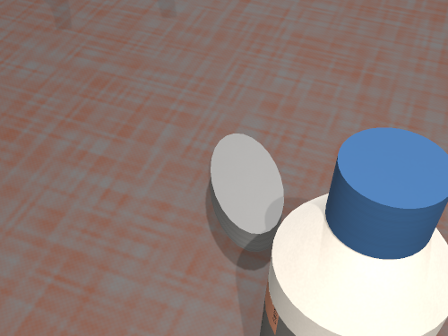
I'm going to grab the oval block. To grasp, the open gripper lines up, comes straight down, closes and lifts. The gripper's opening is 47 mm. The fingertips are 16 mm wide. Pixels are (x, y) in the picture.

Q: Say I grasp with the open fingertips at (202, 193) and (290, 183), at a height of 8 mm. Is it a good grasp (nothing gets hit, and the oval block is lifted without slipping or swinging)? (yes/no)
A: yes
